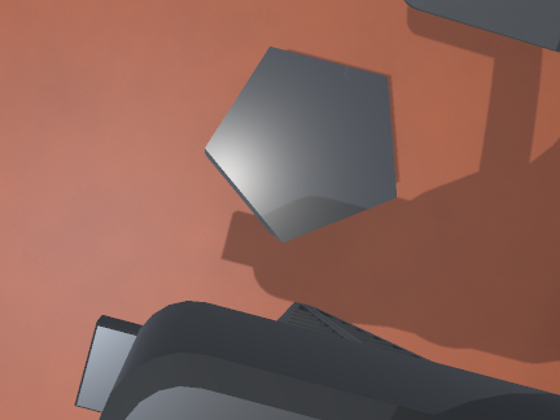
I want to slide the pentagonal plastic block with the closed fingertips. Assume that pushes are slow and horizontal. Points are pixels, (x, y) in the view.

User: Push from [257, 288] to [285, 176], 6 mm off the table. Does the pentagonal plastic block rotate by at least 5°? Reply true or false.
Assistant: false
